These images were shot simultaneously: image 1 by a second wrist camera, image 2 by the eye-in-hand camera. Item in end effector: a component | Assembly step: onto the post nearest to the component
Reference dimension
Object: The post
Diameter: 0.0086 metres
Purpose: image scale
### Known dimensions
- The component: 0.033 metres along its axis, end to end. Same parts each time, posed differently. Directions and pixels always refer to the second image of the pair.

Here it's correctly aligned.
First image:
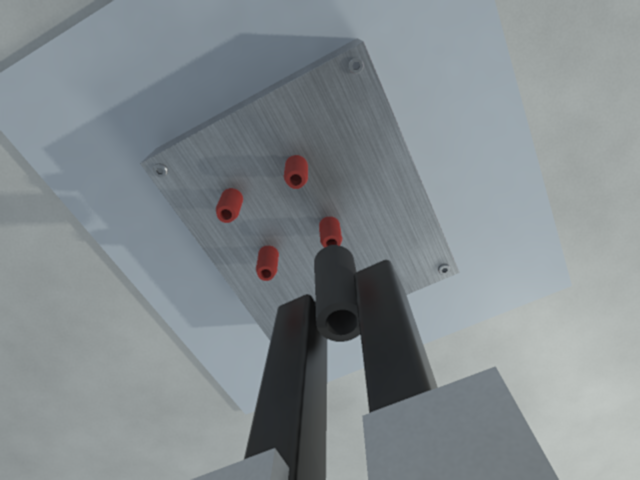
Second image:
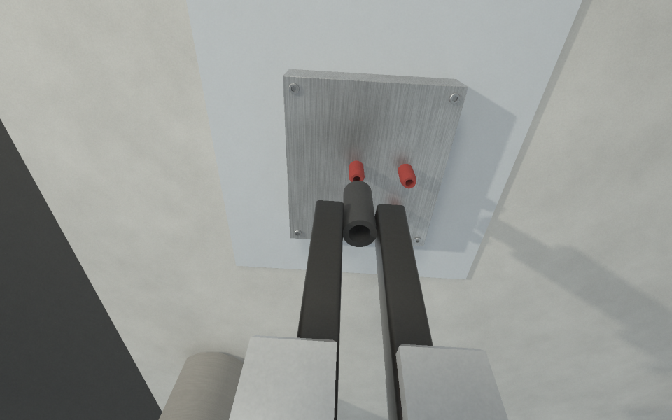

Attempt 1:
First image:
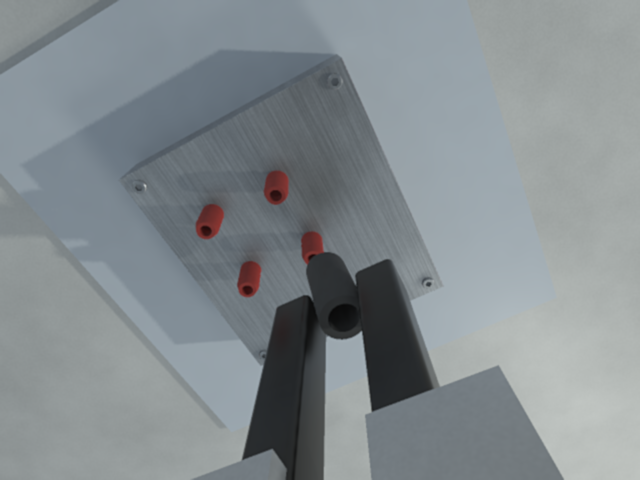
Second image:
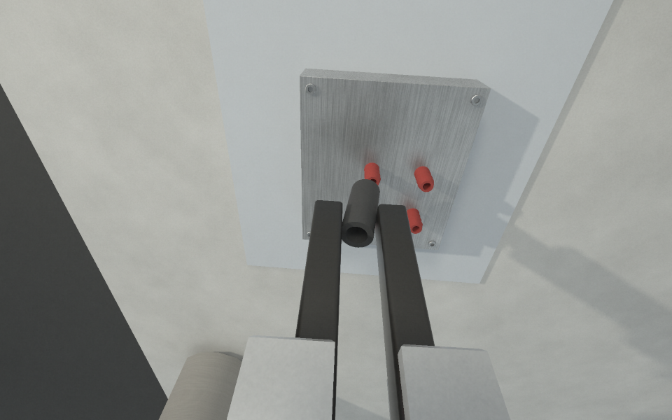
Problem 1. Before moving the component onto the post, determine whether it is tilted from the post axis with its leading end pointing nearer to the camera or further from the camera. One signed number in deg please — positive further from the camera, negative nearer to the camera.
-2
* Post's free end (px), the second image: (372, 182)
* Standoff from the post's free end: 10 mm
